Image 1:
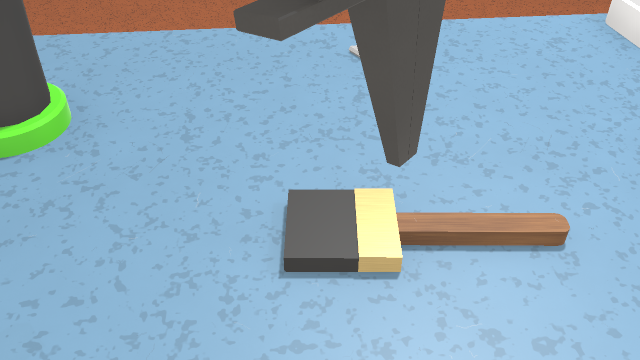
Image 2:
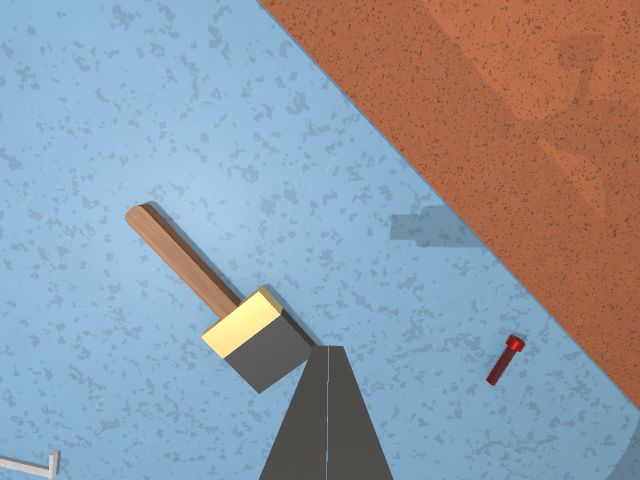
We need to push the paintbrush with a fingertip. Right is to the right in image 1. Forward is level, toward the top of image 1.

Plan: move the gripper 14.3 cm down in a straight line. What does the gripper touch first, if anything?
The table
